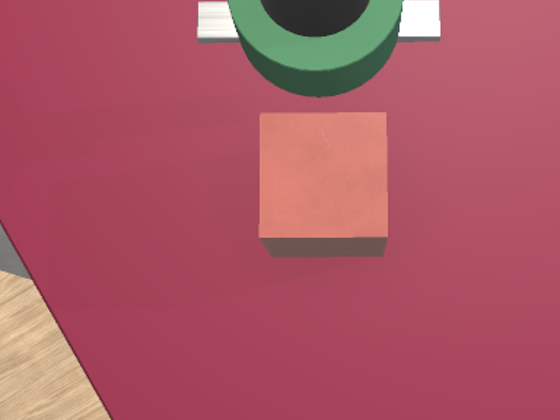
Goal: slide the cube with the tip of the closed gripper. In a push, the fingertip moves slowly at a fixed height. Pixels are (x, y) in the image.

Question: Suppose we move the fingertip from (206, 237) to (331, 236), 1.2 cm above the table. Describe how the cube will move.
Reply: It slides, and turns counterclockwise by about 45° (seen from above).

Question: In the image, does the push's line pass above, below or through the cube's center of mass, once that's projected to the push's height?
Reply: Below it

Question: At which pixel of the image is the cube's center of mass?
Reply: (325, 189)
